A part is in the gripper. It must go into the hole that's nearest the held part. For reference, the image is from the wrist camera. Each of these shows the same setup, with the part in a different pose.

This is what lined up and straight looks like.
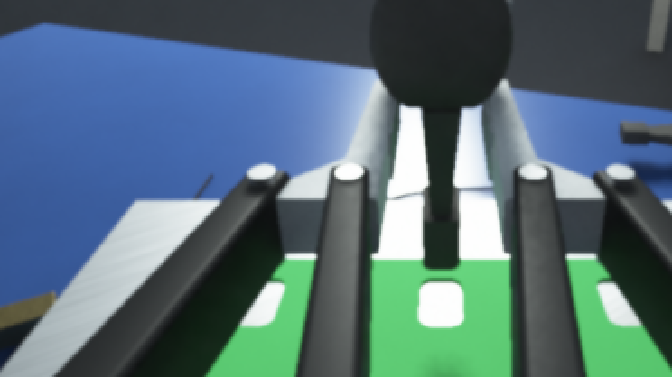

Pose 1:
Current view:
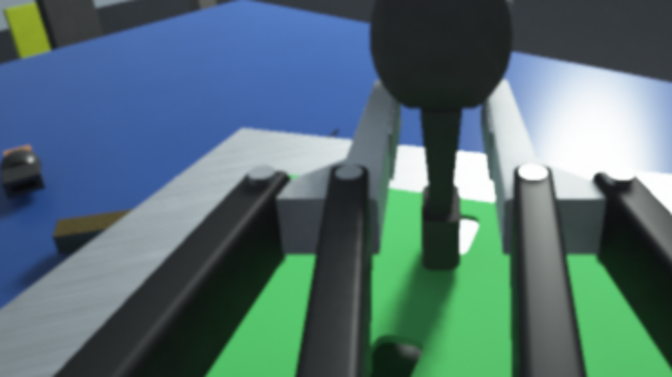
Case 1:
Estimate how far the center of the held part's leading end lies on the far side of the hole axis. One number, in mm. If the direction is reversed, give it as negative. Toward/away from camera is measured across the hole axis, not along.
-10.4
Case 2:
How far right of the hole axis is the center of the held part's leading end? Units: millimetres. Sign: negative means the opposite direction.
-3.8
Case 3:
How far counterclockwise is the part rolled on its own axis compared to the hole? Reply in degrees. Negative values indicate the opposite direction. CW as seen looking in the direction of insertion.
18

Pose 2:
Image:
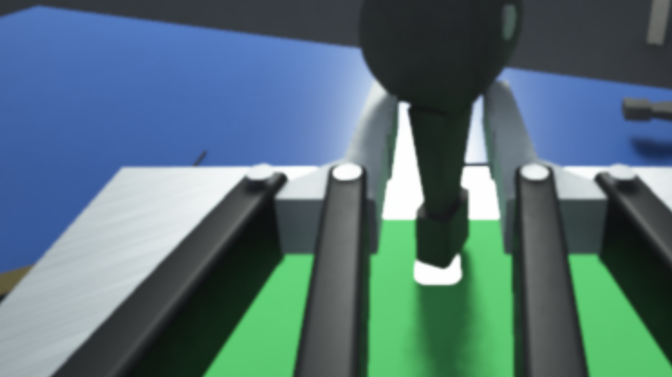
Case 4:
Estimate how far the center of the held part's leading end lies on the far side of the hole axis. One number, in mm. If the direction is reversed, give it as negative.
2.0
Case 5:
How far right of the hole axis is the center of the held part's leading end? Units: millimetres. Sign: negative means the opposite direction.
1.6
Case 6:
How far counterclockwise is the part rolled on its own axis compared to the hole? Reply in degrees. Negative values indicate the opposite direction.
-24

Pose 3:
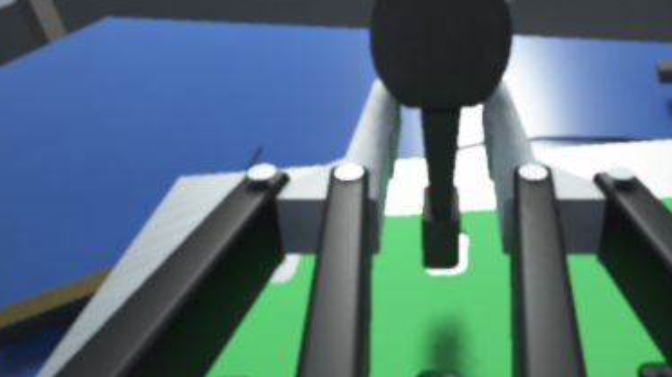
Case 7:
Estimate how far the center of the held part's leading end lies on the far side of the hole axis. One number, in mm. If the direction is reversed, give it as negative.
-13.0
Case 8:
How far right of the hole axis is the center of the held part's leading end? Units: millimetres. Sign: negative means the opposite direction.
-1.6
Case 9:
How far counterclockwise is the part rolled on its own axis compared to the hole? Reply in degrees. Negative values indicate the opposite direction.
4

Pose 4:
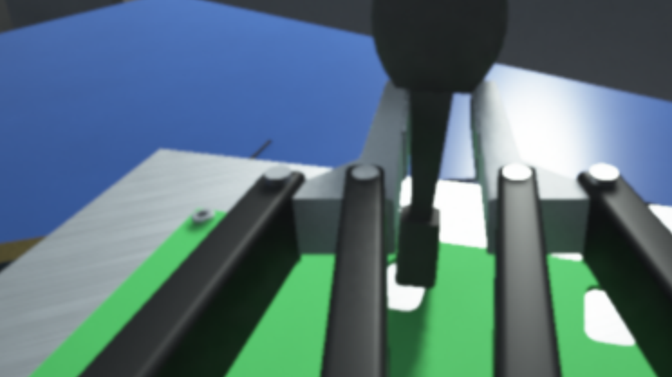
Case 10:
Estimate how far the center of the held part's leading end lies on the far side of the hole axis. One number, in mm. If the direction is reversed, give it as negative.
-3.6
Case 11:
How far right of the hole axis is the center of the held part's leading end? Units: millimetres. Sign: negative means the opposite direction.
3.3
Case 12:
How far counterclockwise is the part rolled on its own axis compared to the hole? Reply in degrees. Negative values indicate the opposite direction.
12

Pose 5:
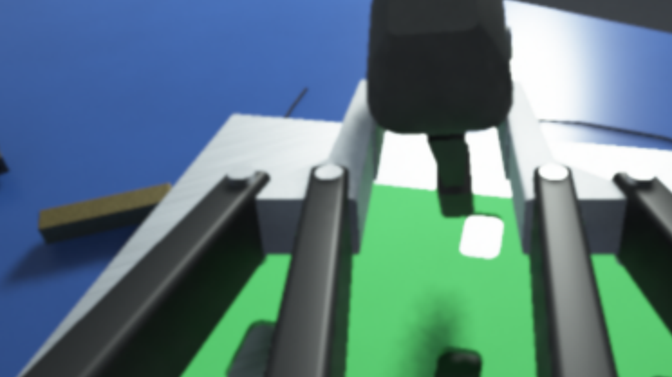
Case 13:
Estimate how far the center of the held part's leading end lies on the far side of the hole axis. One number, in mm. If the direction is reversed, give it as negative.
0.8
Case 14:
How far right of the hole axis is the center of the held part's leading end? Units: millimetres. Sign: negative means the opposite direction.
-7.8
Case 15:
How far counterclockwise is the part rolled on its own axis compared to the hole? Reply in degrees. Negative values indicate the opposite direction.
10

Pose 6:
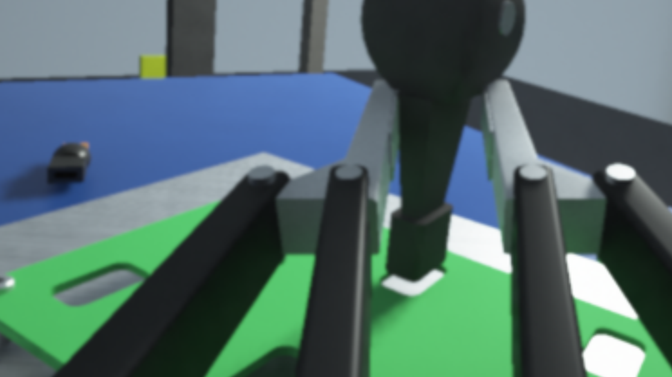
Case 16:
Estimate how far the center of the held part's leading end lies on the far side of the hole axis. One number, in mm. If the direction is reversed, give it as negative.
0.6
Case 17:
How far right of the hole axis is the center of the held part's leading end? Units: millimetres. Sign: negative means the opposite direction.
0.2
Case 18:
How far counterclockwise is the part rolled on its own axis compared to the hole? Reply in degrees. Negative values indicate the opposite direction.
0

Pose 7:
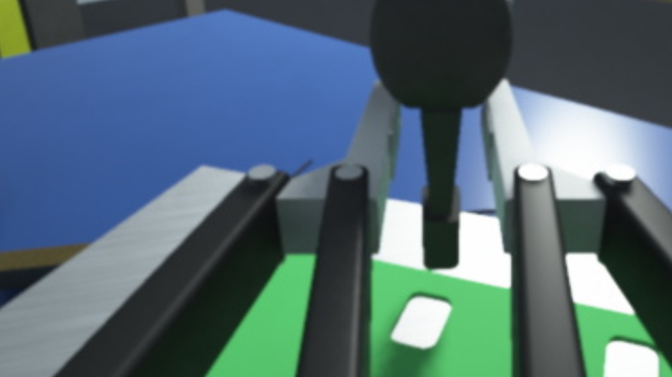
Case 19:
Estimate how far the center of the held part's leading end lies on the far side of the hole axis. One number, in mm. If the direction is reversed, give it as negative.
15.5
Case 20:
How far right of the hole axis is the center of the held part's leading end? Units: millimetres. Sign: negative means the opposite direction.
5.0
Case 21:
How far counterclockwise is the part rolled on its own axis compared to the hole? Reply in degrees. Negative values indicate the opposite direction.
18
